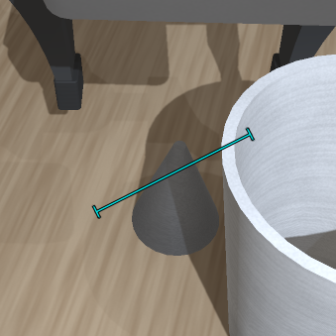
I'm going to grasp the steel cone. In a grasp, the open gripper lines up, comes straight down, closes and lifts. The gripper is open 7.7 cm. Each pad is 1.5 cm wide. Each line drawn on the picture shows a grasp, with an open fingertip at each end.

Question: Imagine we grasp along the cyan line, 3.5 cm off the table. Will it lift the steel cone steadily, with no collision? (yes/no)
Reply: yes
